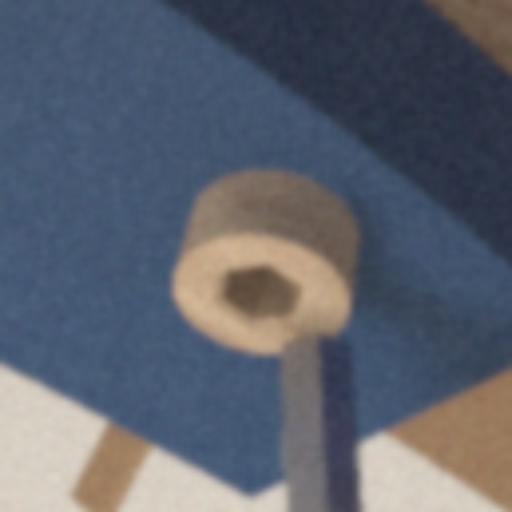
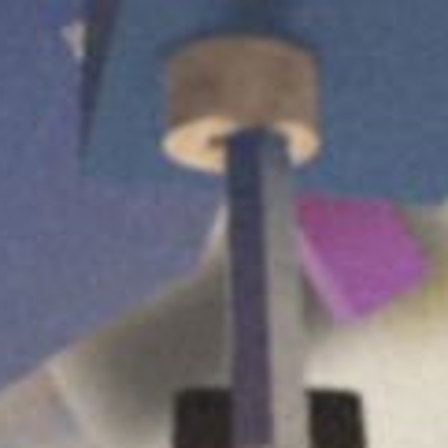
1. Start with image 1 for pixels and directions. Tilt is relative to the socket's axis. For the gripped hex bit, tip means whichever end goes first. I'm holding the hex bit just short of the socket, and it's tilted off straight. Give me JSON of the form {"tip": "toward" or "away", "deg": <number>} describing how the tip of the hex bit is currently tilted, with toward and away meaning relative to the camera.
{"tip": "toward", "deg": 5}

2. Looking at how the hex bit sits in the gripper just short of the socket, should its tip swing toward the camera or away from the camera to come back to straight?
Its tip should swing 5° away from the camera.

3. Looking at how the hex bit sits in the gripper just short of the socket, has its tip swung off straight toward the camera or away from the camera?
Its tip has swung 5° toward the camera.

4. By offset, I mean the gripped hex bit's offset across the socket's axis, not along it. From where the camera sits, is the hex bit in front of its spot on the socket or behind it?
behind

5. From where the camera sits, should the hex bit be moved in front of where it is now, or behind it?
in front

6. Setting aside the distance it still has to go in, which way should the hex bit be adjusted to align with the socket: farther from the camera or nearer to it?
Nearer

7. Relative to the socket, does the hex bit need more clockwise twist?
Yes.

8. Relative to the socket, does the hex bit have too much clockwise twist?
No.

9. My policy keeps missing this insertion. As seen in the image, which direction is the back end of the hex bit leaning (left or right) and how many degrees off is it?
Right, 11 degrees

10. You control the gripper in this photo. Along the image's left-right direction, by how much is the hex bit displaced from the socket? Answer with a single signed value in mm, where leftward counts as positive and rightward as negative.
-7 mm
